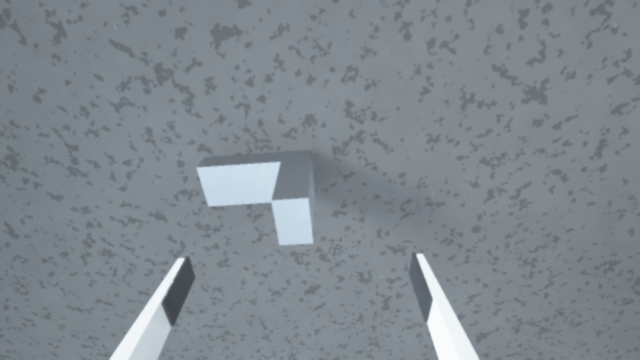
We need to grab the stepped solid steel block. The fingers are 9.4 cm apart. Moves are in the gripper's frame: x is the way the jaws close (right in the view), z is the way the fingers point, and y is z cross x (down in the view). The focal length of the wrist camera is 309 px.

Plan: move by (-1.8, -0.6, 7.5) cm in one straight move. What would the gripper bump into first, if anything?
Nothing

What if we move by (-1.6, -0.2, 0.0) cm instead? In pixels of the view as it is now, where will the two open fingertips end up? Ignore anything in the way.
(154, 264) and (373, 260)

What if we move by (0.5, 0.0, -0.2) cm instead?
(202, 269) and (422, 265)

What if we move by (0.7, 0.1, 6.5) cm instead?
(242, 189) and (395, 186)

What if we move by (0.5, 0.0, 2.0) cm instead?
(217, 236) and (409, 232)

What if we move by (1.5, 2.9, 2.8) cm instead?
(248, 266) and (416, 263)

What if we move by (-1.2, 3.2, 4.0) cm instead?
(208, 256) and (366, 253)

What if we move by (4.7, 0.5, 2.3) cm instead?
(303, 239) and (490, 236)
